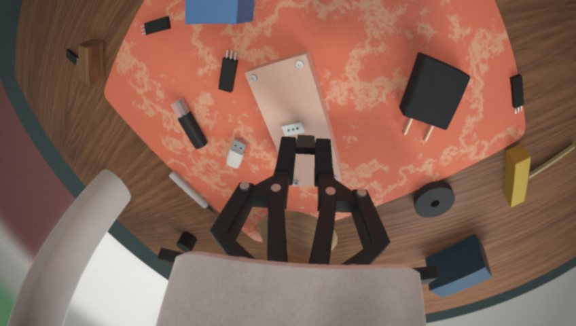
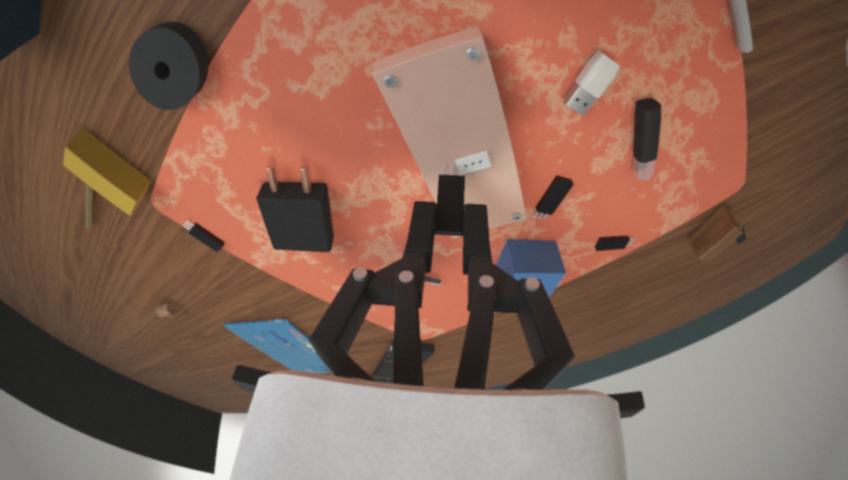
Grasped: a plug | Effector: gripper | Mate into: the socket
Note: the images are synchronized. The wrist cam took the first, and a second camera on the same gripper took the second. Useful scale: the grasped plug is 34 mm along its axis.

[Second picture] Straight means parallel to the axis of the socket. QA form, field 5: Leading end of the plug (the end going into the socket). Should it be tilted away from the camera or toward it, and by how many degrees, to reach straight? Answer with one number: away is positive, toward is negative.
15°

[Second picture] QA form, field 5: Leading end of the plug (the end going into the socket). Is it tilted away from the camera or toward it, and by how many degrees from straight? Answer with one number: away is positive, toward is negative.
-15°

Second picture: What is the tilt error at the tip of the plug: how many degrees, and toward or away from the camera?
15° toward the camera

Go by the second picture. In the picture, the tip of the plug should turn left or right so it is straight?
left

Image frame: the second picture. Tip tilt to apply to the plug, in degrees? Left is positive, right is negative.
+10°

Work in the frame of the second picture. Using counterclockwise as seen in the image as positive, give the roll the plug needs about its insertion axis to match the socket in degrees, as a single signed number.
18

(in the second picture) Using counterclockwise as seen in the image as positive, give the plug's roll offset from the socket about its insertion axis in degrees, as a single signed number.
-18

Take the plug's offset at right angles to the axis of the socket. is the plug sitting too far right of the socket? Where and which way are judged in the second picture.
no

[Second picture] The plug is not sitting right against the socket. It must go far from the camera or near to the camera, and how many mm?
Far from the camera, by 4.0 mm.

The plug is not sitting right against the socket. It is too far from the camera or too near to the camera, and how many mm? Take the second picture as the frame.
Too near to the camera, by 4.0 mm.
